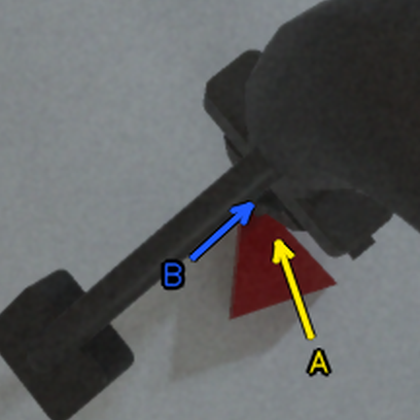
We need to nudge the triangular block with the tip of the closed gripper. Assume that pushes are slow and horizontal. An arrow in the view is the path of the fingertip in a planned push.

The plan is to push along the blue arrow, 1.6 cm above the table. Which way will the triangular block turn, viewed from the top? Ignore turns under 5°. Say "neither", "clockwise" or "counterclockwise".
clockwise
